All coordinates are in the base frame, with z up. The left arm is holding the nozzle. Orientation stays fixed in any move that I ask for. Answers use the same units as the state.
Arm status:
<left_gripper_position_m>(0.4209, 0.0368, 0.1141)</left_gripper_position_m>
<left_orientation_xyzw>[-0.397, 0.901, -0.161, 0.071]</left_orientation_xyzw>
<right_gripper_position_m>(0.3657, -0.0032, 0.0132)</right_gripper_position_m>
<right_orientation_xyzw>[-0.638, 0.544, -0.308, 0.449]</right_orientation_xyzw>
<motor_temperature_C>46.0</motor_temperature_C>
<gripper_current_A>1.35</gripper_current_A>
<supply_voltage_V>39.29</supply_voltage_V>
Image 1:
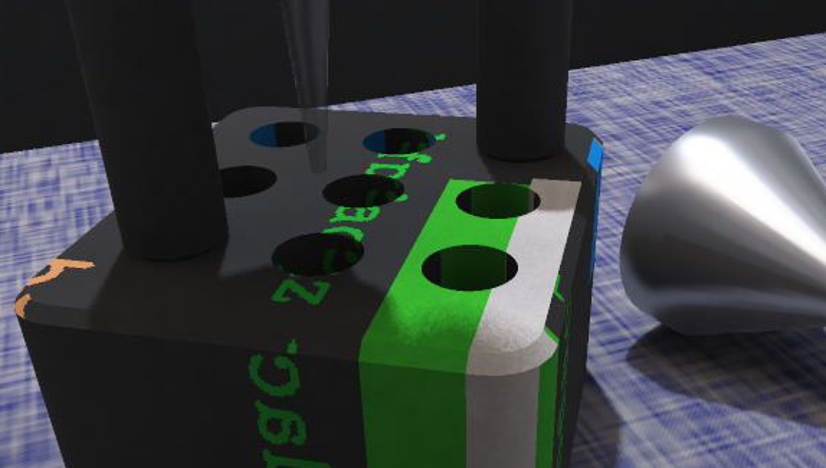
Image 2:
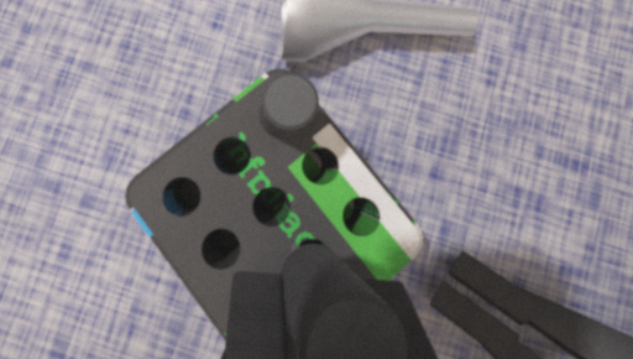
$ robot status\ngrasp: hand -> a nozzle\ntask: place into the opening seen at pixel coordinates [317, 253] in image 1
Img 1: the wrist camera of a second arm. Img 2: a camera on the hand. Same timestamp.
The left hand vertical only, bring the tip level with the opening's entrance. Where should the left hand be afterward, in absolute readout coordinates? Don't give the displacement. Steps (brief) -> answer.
Now at (0.4209, 0.0368, 0.1141)
Move by (0.0000, 0.0000, -0.0090)
x: 0.4209 + 0.0000 = 0.4209
y: 0.0368 + 0.0000 = 0.0368
z: 0.1141 - 0.0090 = 0.1051
So: (0.4209, 0.0368, 0.1051)
